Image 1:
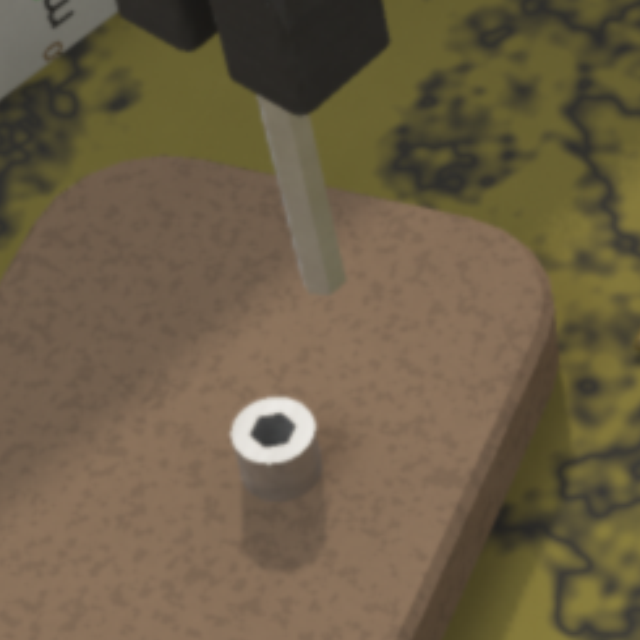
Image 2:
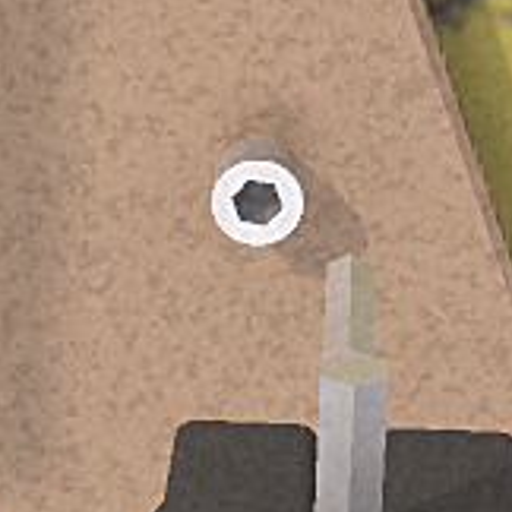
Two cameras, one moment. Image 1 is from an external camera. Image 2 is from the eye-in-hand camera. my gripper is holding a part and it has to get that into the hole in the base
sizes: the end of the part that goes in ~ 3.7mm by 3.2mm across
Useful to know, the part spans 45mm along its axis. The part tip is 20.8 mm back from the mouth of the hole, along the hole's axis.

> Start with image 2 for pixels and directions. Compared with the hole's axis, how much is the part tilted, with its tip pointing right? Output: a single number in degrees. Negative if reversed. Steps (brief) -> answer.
Tip at (350, 276)
20 mm back along its center line: (347, 416)
If it were straight, that would be at (358, 413)
The difference has a component of 11.6 px left
At about 16.65 px/mm, that's 11.6 / 16.65 = 0.7 mm
Its tail end leans asin(0.7 / 20) = 2° that way, so its tip points right
Final answer: 2
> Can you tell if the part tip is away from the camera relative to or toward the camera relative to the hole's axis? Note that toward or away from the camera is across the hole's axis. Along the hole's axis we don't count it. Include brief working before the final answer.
Image 2: tip at (350, 276), hole at (257, 202)
Image 1: tip at (324, 281), hole at (273, 430)
Let g be the gap along the axis, d the offset away from image 2's camera, and s the offset to the right in image 2
s ≈ 6.7 mm
In image 2 it looks 4.8 mm out along the axis: 0.38 g + 0.92 d - 0.05 s = 4.8
In image 1 it looks 10.7 mm out along the axis: 0.64 g - 0.49 d - 0.6 s = 10.7
Solving: g = 20.7 mm, d = -3.0 mm
Final answer: toward
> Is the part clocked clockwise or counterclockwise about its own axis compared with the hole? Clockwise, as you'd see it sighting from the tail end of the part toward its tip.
clockwise
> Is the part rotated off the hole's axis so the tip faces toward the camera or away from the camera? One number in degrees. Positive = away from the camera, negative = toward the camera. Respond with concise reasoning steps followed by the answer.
Tip at (350, 276)
20 mm back along its center line: (347, 416)
If it were straight, that would be at (358, 413)
The difference has a component of 2.8 px away from the camera
At about 14.8 px/mm, that's 2.8 / 14.8 = 0.2 mm
Its tail end leans asin(0.2 / 20) = 1° that way, so its tip points toward the camera
Final answer: -1
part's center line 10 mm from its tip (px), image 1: (304, 194)
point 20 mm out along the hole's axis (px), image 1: (238, 274)
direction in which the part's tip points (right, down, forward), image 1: [0.10, 0.60, 0.80]
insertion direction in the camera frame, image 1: [0.07, 0.59, 0.81]
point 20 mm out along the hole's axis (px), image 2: (253, 312)
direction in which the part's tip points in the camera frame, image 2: [0.01, -0.38, 0.93]
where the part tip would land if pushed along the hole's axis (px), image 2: (343, 166)
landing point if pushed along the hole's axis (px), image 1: (355, 443)
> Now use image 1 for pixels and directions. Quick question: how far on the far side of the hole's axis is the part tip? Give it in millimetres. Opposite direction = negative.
-3.2
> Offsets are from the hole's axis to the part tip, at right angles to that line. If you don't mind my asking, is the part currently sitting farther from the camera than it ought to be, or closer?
closer
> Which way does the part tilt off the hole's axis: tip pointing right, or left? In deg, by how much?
2° right
